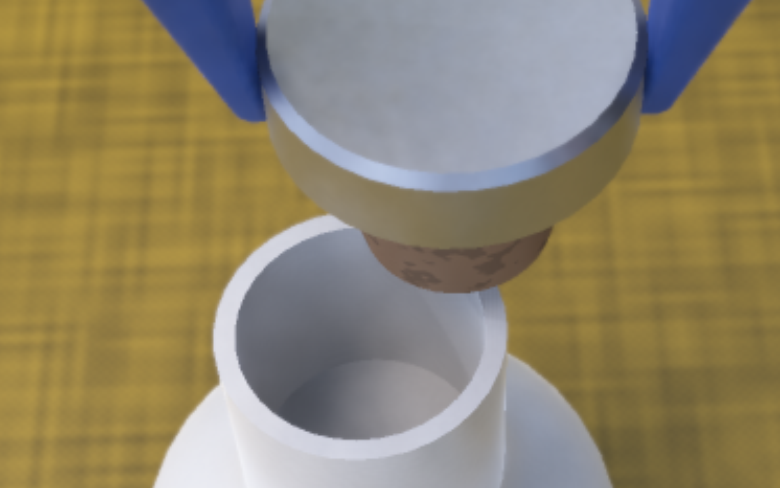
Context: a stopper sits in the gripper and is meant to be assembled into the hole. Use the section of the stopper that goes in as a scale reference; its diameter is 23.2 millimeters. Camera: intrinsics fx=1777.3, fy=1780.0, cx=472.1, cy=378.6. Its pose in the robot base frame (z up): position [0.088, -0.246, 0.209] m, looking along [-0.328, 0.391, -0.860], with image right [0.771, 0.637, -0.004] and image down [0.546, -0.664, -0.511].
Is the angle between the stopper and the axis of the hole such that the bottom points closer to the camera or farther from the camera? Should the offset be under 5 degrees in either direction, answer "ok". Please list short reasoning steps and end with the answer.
If it were straight, the stopper would be seen about 36° from end-on
It's seen about 37° from end-on
Its rear end leans 37 - 36 = 1° farther from the camera, so its bottom points closer to the camera
Final answer: ok
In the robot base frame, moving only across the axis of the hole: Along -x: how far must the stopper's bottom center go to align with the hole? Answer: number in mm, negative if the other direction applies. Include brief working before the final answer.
Move right ≈ -9.8 mm, along [0.72, 0.69, 0.00]
Move farther from the camera ≈ -9.4 mm, along [-0.69, 0.72, 0.00]
x: -9.8 × 0.72 + -9.4 × -0.69 = -0.6 mm
Final answer: +0.6
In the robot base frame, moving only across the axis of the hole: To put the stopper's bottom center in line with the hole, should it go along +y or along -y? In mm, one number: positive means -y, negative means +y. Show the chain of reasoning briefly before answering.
Move right ≈ -9.8 mm, along [0.72, 0.69, 0.00]
Move farther from the camera ≈ -9.4 mm, along [-0.69, 0.72, 0.00]
y: -9.8 × 0.69 + -9.4 × 0.72 = -13.5 mm
Final answer: +13.5
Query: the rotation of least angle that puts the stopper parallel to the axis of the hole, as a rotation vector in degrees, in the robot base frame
[0, 1, 0]
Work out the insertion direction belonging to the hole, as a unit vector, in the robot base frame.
[0.00, 0.00, -1.00]
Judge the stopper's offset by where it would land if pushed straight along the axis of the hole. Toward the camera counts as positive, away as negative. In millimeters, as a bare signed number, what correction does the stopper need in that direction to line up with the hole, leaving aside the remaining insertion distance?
9.4
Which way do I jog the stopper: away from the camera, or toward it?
toward
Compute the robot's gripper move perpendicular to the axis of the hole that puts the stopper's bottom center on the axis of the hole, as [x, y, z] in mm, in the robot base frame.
[-0.6, -13.6, 0.0]
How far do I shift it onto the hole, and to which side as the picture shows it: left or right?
9.8 mm to the left
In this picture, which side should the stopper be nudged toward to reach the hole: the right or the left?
It should be nudged toward the left.
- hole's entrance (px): [360, 329]
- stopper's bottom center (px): [457, 214]
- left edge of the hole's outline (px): [234, 337]
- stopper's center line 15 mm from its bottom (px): [454, 110]
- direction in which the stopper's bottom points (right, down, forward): [0.01, 0.52, 0.85]
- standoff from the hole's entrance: 4.5 mm
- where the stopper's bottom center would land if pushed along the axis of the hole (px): [457, 241]
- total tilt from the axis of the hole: 1 degree
